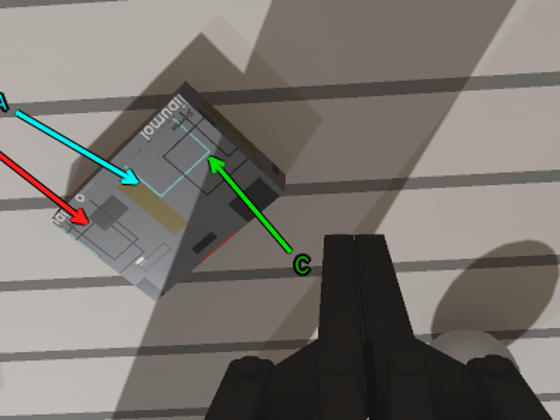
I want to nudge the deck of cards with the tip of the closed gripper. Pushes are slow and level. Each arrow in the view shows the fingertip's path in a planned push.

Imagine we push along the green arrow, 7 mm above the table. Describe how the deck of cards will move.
It slides, and turns counterclockwise by about 40° (seen from above).
